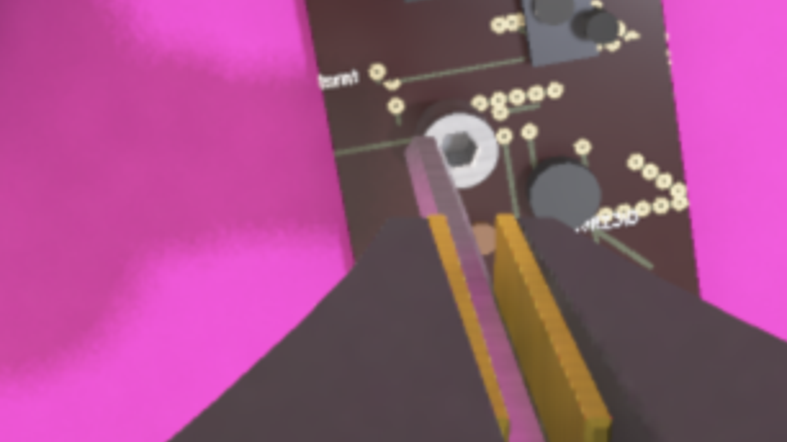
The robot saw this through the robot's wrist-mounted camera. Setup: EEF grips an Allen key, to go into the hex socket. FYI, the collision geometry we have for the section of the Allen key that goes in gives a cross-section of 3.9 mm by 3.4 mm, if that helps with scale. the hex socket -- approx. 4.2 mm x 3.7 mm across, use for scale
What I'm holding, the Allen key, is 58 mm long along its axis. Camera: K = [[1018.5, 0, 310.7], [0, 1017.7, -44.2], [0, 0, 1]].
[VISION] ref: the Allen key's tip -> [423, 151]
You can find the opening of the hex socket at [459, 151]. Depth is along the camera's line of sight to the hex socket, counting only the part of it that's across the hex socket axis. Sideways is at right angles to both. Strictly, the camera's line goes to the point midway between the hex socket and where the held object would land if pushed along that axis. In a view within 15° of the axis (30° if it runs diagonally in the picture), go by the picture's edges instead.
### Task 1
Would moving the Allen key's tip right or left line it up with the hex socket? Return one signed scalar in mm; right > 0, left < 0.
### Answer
3.5
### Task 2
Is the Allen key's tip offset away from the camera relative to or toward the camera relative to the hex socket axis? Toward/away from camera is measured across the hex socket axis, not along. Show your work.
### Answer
Tip at [423, 151], hex socket at [459, 151]
Gap along the axis ≈ 6.3 mm
Pushed straight in, it lands at [417, 131]
Its miss has a component of 33.1 px toward the camera
Scale that way ≈ 8.94 px/mm
Offset = 33.1 / 8.94 = 3.7 mm
Final answer: toward
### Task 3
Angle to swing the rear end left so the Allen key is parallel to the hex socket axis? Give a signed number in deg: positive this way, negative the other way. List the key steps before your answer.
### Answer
Tip at [423, 151]
30 mm back along its center line: [469, 296]
If it were straight, that would be at [469, 296]
The difference has a component of 0.0 px left
At about 13.96 px/mm, that's 0.0 / 13.96 = 0.0 mm
Its rear end leans asin(0.0 / 30) = 0° that way
Final answer: 0
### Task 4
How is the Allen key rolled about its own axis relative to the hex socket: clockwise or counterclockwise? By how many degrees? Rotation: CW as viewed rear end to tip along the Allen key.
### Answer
clockwise, 10°
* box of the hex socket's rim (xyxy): [440, 133, 478, 168]
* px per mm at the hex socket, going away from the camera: 8.9
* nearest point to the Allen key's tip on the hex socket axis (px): [468, 172]
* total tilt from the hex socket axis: 0°
